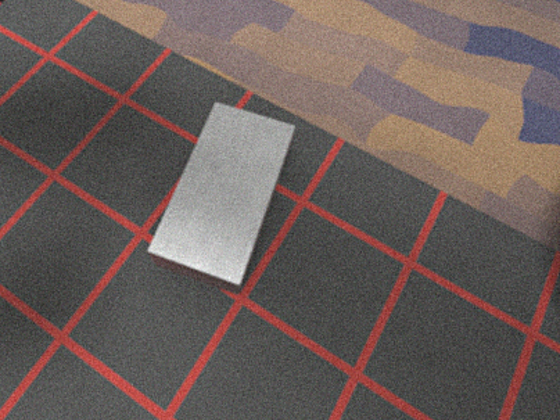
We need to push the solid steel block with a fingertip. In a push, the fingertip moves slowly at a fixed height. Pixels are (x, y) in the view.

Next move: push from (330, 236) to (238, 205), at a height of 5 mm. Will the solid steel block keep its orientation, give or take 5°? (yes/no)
yes
